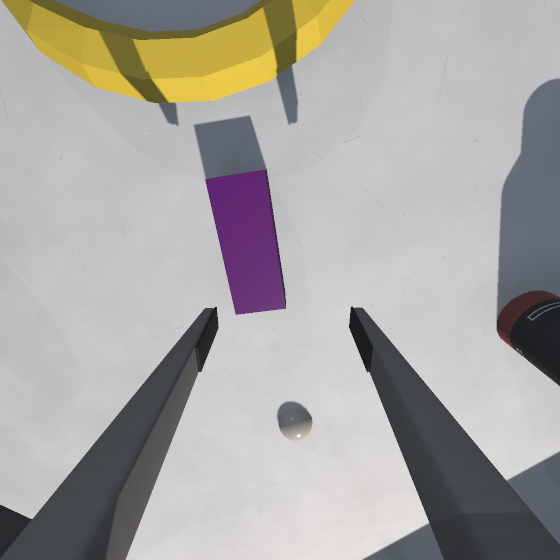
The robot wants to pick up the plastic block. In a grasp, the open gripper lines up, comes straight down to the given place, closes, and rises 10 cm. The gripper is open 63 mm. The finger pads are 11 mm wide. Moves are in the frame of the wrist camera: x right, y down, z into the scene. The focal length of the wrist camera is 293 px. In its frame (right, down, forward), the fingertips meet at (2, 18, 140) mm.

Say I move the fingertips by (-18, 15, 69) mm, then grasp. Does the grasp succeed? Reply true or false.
false

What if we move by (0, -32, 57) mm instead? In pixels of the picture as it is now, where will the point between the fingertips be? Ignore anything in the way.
(282, 258)

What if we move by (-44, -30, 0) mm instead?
(192, 254)
